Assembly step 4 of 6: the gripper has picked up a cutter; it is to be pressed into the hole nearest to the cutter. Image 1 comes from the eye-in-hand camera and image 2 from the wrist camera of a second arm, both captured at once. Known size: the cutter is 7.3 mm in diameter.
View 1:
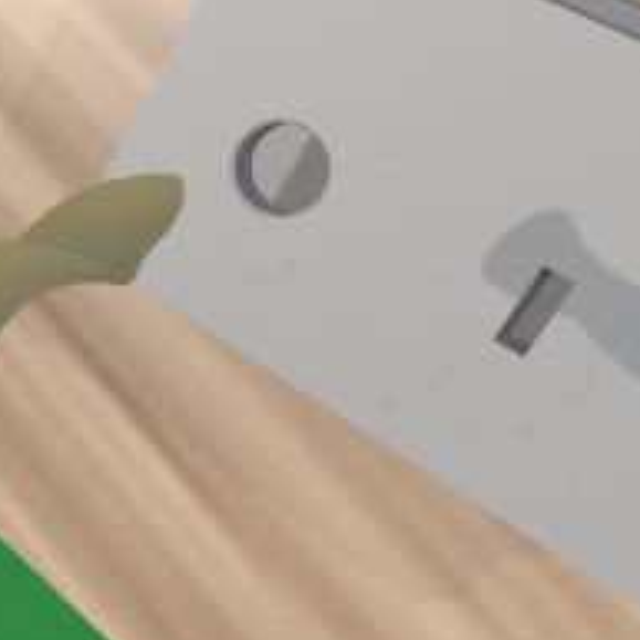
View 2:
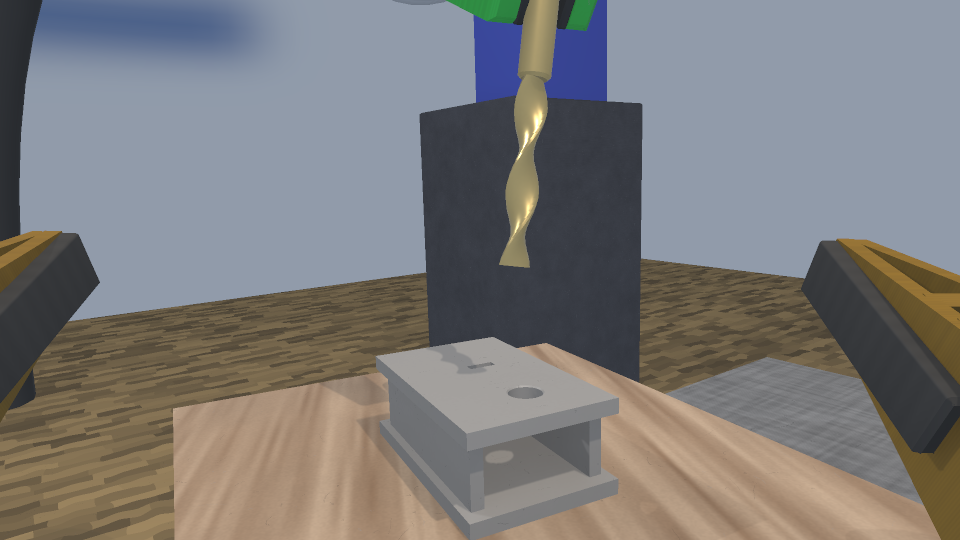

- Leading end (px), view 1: (152, 214)
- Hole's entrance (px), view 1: (279, 169)
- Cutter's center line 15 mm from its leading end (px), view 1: (36, 270)
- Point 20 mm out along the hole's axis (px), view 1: (162, 185)
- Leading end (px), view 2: (514, 266)
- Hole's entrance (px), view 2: (525, 391)
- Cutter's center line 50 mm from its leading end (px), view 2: (538, 35)
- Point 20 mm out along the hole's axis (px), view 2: (523, 303)
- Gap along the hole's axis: 27.6 mm
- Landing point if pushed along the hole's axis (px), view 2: (517, 387)
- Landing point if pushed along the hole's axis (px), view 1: (316, 188)

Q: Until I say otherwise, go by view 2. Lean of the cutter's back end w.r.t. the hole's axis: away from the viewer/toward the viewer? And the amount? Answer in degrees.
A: Away, 8°

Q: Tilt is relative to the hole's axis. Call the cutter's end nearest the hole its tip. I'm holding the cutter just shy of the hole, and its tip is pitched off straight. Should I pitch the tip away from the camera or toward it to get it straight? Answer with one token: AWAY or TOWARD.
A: AWAY

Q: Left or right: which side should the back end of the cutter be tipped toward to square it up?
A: Left

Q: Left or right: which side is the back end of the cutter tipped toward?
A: Right

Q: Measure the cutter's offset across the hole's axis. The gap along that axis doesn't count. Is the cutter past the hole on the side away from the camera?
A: Yes

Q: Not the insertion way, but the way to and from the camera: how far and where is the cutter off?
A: 2.9 mm too far from the camera
